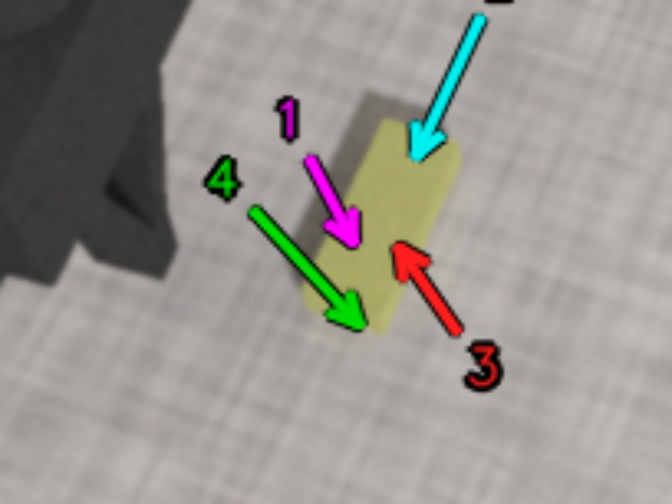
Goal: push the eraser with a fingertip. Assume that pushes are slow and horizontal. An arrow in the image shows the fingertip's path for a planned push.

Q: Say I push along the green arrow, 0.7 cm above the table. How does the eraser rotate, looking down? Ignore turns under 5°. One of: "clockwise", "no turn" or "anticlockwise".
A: anticlockwise
